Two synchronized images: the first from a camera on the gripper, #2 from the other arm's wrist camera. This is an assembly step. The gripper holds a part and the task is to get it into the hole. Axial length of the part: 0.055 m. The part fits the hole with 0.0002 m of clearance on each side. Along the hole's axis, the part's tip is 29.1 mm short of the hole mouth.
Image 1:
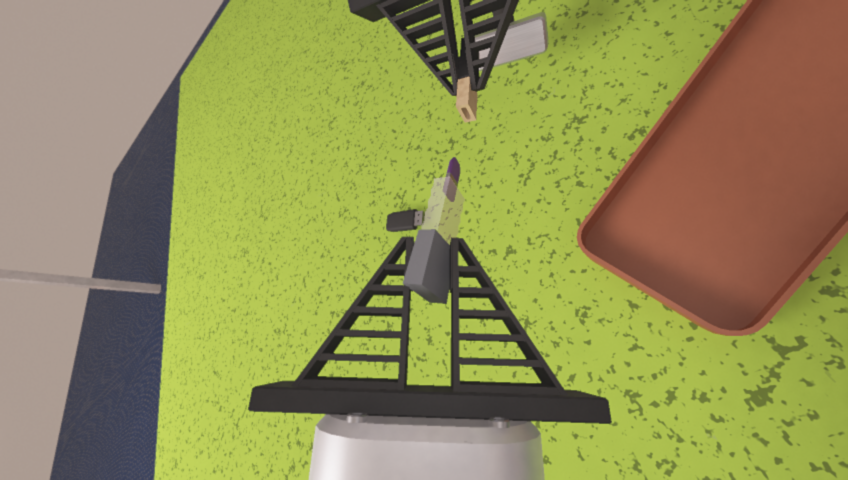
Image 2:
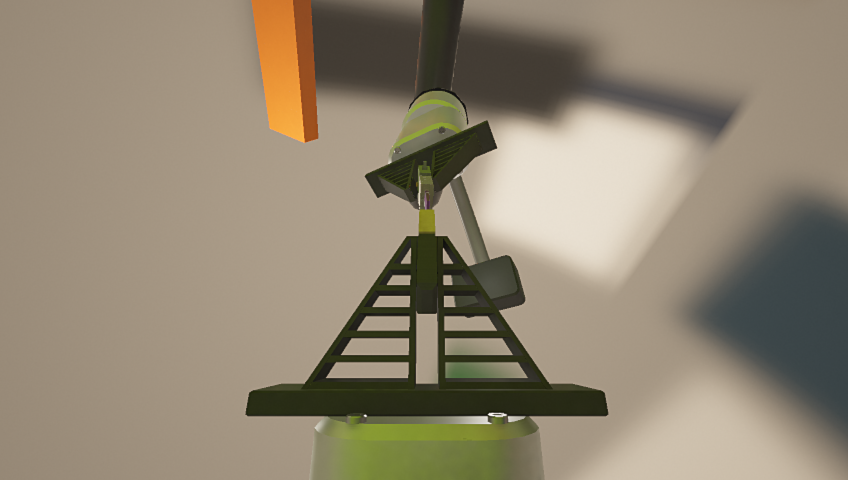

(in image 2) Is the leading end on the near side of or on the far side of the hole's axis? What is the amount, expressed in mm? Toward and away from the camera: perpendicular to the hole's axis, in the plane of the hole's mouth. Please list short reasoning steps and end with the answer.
Image 2: leading end at [428, 206], hole at [426, 223]
Image 1: leading end at [456, 161], hole at [466, 113]
Let g be the gap along the axis, d the offset away from image 2's camera, and s the offset to the right in image 2
s ≈ 0.5 mm
In image 2 it looks 7.8 mm out along the axis: 0.52 g - 0.85 d = 7.8
In image 1 it looks 17.8 mm out along the axis: 0.78 g - 0.58 d - 0.23 s = 17.8
Solving: g = 29.6 mm, d = 8.9 mm
Final answer: far side, 8.9 mm
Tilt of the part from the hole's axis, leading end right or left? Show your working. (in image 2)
Leading end at [428, 206]
50 mm back along its center line: [423, 181]
If it were straight, that would be at [427, 166]
The difference has a component of 4.3 px left
At about 1.65 px/mm, that's 4.3 / 1.65 = 2.6 mm
Its back end leans asin(2.6 / 50) = 3° that way, so its leading end points right
Final answer: right
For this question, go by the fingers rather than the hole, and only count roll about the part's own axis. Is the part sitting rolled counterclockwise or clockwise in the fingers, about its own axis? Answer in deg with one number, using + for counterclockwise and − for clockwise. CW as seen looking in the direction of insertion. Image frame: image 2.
27
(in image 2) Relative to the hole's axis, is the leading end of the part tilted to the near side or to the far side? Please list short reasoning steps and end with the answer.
Leading end at [428, 206]
50 mm back along its center line: [423, 181]
If it were straight, that would be at [427, 166]
The difference has a component of 14.8 px to the far side
At about 1.55 px/mm, that's 14.8 / 1.55 = 9.5 mm
Its back end leans asin(9.5 / 50) = 11° that way, so its leading end points to the near side
Final answer: near side
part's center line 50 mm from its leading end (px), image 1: [429, 280]
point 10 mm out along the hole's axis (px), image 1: [465, 132]
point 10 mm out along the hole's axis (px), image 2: [426, 210]
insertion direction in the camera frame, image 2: [0.00, 0.54, -0.84]
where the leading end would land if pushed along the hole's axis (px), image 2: [428, 241]
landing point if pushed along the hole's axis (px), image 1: [460, 100]
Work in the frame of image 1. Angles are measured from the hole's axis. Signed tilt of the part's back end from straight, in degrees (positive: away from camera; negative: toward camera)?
-9°
